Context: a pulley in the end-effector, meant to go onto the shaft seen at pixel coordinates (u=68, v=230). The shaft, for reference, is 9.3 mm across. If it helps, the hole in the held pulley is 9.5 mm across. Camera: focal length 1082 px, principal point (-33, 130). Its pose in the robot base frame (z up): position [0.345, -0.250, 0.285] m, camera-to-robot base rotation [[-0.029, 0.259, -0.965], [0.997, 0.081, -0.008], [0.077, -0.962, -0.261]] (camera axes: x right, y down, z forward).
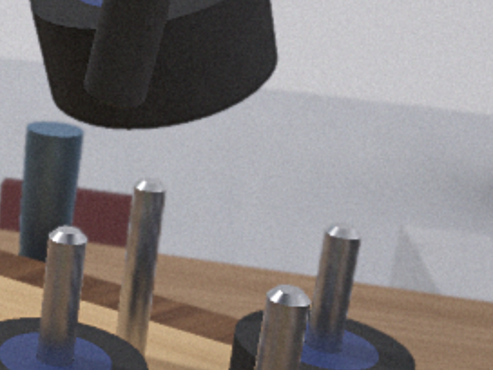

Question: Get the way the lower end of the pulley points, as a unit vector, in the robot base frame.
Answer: [-0.22, 0.31, -0.92]

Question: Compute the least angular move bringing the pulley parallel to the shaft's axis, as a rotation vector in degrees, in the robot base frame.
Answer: [-18, -13, 0]

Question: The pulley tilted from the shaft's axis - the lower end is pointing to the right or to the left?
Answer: Right

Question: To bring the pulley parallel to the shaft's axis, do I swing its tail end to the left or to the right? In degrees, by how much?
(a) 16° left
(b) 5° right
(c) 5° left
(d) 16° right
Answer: d

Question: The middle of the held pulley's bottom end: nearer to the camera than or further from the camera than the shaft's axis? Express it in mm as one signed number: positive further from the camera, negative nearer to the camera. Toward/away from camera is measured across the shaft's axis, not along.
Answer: -25.5

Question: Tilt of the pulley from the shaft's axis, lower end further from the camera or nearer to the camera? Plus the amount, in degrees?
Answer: 16° further

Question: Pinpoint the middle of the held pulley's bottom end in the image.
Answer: (162, 74)

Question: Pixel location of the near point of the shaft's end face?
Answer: (68, 233)

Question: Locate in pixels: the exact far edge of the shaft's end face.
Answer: (69, 226)

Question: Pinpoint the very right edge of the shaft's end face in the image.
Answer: (80, 231)

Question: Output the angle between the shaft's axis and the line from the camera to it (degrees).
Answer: 70

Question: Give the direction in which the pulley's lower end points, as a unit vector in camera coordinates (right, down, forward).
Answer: [0.24, 0.86, 0.46]

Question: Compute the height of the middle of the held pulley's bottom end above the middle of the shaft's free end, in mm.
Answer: 45.6

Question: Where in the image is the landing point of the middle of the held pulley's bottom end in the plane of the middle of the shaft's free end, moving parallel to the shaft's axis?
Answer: (136, 279)
